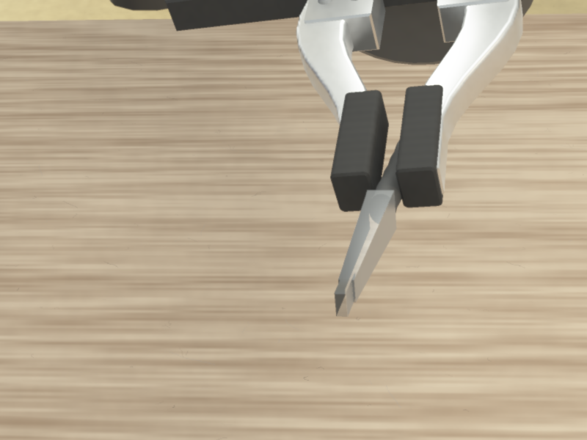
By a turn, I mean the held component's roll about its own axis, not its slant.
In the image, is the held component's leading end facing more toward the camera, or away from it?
toward
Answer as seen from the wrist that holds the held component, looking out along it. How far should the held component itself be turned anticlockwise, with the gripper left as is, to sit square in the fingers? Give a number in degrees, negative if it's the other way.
-4
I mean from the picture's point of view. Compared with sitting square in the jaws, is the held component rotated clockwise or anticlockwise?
clockwise
